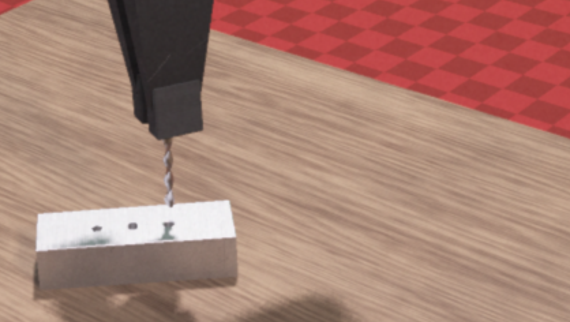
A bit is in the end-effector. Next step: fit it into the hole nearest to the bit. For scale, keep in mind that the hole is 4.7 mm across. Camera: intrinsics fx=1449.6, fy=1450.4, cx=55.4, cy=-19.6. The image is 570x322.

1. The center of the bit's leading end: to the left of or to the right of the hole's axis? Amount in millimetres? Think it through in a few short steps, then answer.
Lower end at (169, 205), hole at (168, 223)
Gap along the axis ≈ 8.2 mm
Pushed straight in, it lands at (170, 222)
Its miss has a component of 2.2 px to the right
Scale that way ≈ 2.45 px/mm
Offset = 2.2 / 2.45 = 0.9 mm
So: right, 0.9 mm
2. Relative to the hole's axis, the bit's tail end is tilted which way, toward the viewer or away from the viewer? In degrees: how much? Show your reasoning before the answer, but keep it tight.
Lower end at (169, 205)
30 mm back along its center line: (167, 146)
If it were straight, that would be at (165, 140)
The difference has a component of 5.1 px toward the viewer
At about 1.23 px/mm, that's 5.1 / 1.23 = 4.1 mm
Its tail end leans asin(4.1 / 30) = 8° that way, so its lower end points away from the viewer
So: toward, 8 degrees
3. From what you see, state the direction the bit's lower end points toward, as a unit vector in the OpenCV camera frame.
[0.07, 0.86, 0.50]
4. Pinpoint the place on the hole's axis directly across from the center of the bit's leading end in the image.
(167, 206)
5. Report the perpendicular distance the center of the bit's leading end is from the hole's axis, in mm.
1.0 mm
